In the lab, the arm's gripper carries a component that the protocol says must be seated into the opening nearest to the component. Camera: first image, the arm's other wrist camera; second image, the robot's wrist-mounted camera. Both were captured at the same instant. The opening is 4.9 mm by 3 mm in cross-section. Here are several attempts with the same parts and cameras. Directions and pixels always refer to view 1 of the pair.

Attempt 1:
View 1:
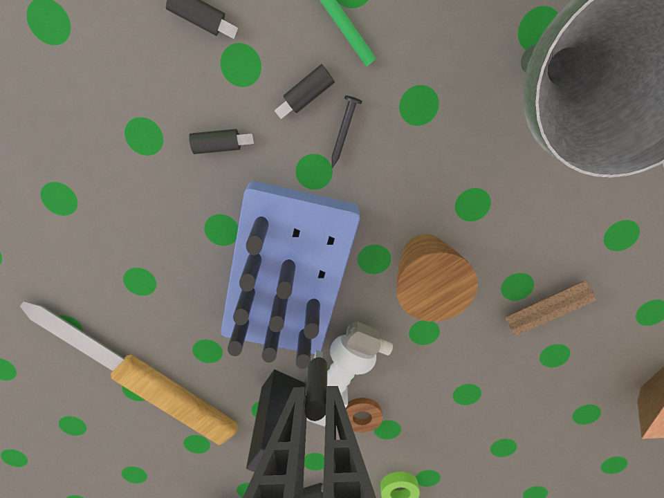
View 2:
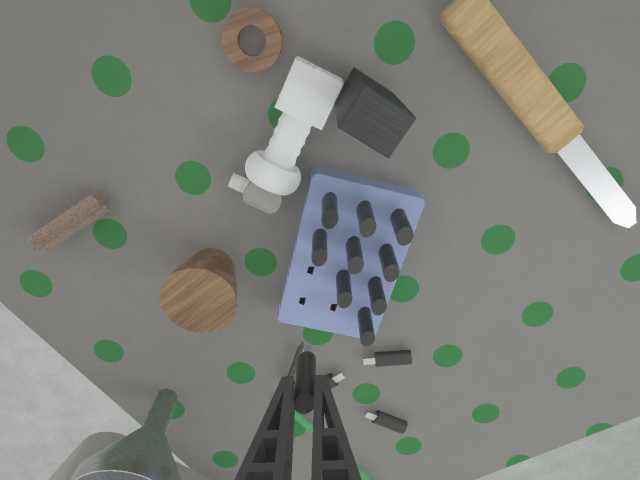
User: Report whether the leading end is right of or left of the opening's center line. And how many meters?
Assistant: 0.0000 m
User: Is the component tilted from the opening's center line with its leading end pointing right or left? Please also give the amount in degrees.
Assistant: 0 deg
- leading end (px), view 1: x=318, y=354
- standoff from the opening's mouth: 0.0594 m

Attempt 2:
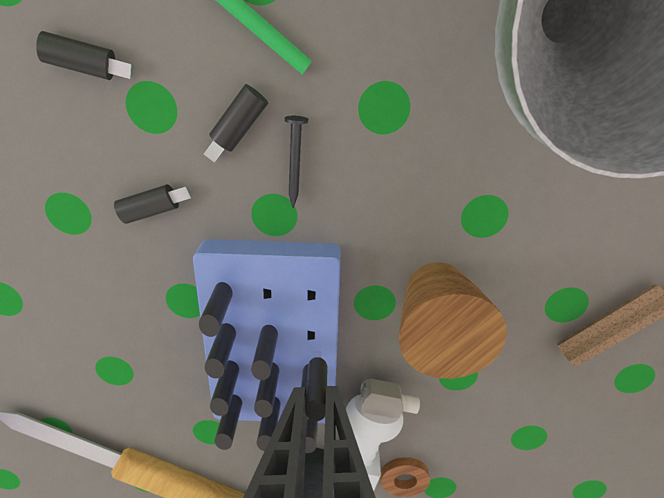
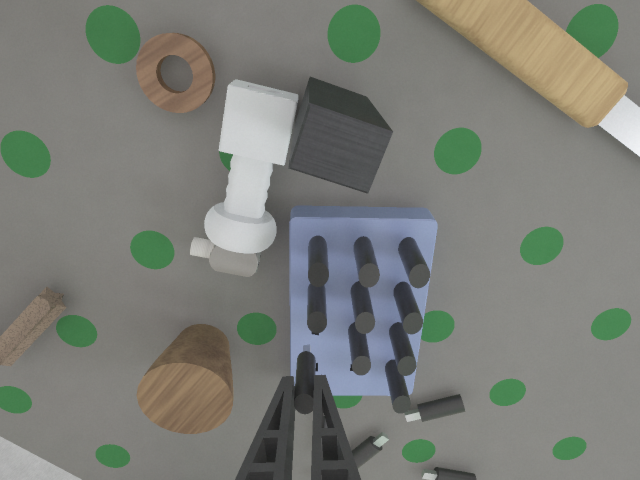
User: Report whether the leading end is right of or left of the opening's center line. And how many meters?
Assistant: right, 0.0033 m
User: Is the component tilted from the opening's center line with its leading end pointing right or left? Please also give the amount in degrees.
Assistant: left, 1 deg
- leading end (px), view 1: x=318, y=354
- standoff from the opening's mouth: 0.0113 m

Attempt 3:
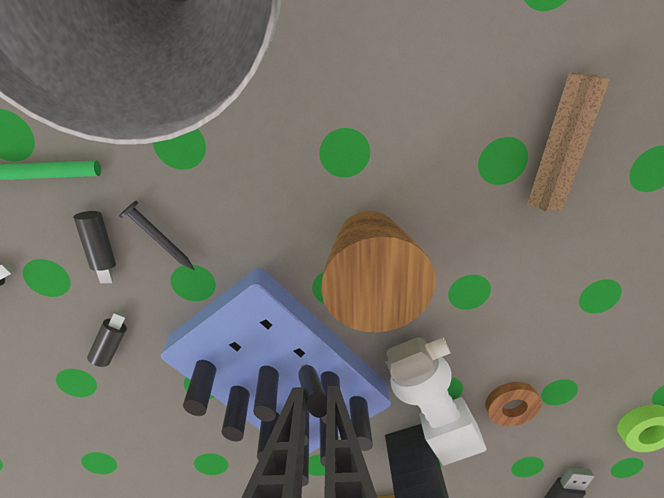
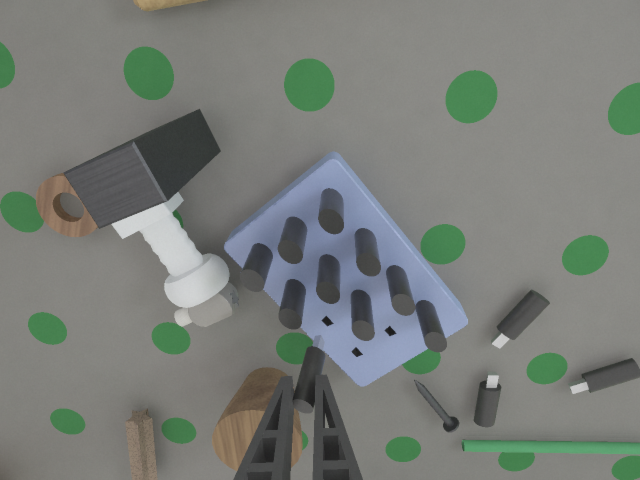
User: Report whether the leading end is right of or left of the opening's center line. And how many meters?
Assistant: right, 0.0024 m
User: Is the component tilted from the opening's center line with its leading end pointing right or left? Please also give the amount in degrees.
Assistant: left, 9 deg
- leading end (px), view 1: x=305, y=368
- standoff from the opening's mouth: 0.0098 m

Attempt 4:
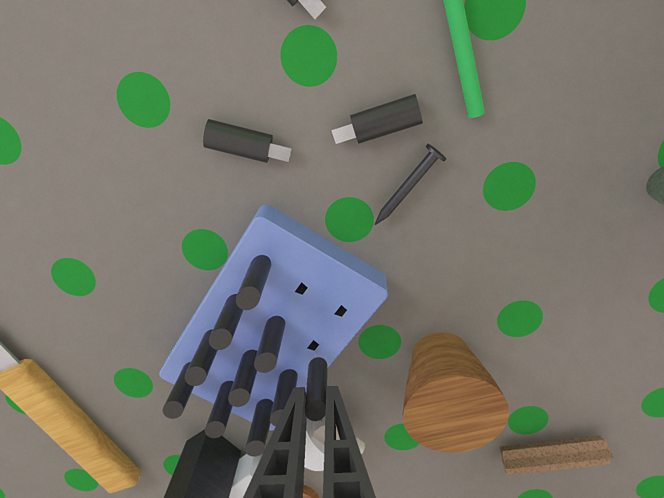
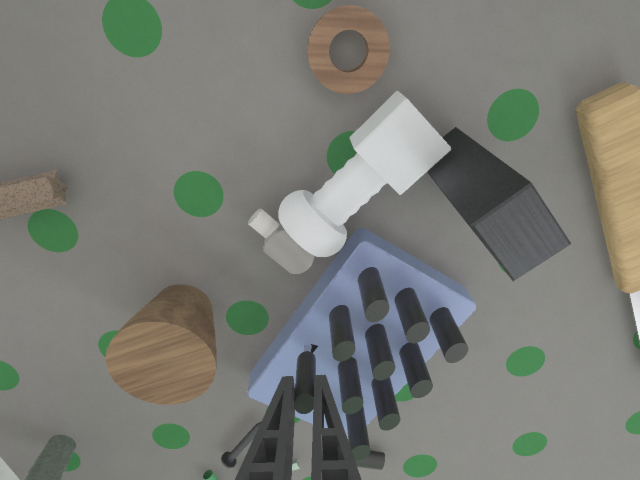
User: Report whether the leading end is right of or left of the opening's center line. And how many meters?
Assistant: right, 0.0022 m
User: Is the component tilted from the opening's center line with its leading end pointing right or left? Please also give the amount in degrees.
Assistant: left, 2 deg
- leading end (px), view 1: x=318, y=354
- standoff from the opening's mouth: 0.0024 m
